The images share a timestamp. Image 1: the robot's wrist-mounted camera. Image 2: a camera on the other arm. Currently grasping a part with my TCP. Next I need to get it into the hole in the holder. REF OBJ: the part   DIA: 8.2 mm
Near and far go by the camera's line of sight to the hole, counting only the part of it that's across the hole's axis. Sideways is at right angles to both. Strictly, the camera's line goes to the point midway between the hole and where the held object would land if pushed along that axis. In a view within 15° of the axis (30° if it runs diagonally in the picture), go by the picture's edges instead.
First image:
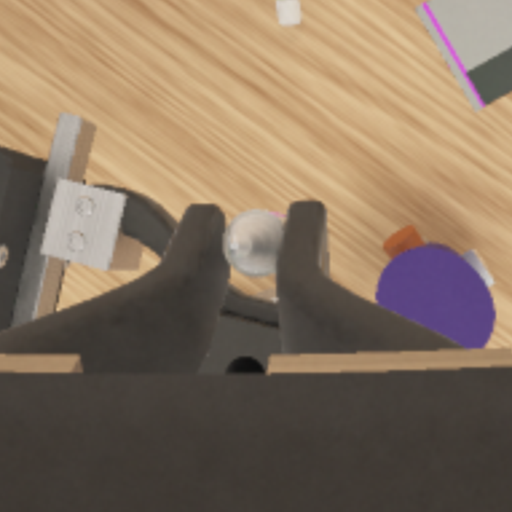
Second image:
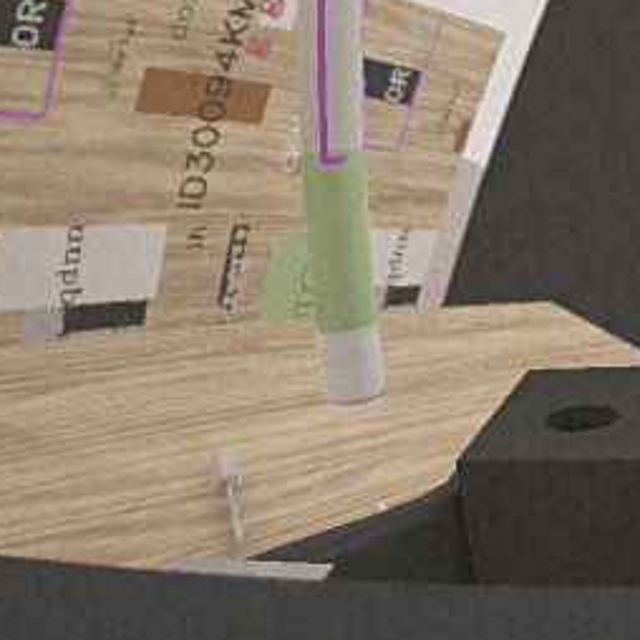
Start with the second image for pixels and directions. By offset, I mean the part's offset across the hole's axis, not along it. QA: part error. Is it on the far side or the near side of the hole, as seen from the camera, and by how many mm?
Far side, 17.1 mm

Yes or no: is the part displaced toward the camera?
No

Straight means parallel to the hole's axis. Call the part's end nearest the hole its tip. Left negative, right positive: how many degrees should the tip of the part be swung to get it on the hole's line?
2°

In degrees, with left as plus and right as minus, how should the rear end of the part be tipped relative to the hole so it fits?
+2°

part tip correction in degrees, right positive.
2

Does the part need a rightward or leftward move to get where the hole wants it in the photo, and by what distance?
Rightward, 27.3 mm

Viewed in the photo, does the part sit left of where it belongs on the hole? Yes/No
Yes

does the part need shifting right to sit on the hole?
yes
